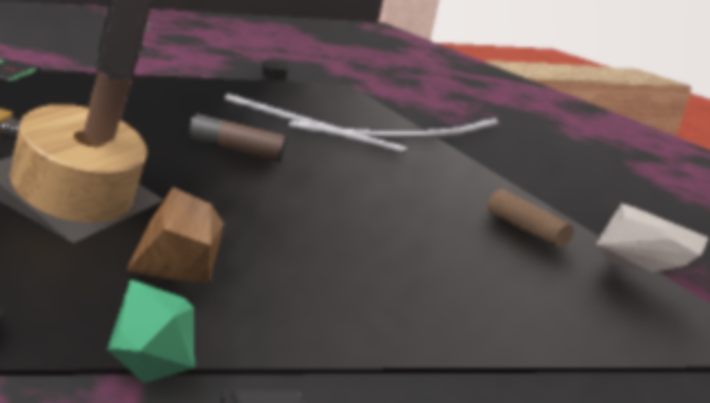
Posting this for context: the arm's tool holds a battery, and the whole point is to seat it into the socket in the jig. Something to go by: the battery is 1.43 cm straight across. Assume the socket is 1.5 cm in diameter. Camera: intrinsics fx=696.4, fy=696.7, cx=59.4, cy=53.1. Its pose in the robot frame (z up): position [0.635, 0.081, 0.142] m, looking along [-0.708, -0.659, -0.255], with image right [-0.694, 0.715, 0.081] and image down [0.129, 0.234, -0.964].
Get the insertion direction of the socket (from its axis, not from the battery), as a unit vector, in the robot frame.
[0.00, -0.17, -0.99]

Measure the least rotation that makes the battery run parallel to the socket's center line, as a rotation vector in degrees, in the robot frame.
[8, -9, 2]

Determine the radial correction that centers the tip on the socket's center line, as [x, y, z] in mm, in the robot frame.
[2.4, -2.6, 0.4]

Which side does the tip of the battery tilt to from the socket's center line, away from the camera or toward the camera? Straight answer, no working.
away

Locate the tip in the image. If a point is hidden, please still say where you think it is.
(99, 132)

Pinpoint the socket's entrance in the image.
(89, 138)

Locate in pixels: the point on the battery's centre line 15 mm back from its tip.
(106, 105)

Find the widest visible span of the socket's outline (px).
34

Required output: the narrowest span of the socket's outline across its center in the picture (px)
16

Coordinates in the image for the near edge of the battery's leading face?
(97, 142)

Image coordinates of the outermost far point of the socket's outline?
(91, 131)

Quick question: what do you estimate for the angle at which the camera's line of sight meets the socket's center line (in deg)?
62

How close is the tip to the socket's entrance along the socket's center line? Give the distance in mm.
4.0 mm

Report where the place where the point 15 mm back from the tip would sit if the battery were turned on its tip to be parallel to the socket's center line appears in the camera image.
(107, 101)

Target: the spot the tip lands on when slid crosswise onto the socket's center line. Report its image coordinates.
(91, 130)
